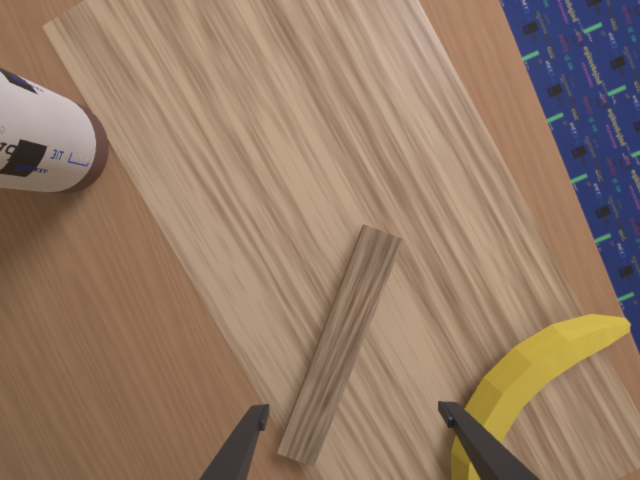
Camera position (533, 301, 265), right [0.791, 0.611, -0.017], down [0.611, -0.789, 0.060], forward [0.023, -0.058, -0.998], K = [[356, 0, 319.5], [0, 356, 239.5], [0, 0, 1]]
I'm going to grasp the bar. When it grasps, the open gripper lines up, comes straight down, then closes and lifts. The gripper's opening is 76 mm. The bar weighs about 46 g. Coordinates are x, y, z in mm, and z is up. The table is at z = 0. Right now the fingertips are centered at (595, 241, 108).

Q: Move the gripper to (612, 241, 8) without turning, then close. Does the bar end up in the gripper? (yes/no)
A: yes

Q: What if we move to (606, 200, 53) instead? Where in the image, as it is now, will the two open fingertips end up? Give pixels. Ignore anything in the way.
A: (257, 421) and (381, 419)

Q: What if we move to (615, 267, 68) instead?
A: (336, 357) and (472, 354)

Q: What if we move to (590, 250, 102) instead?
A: (275, 380) and (437, 377)
